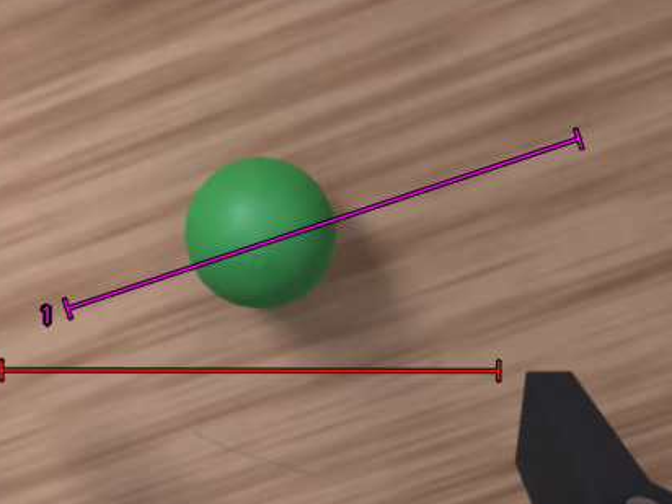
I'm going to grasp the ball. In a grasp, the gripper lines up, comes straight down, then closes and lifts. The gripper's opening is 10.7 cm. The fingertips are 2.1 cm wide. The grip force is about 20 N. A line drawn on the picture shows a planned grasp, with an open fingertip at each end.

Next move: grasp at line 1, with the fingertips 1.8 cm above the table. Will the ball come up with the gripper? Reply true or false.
true
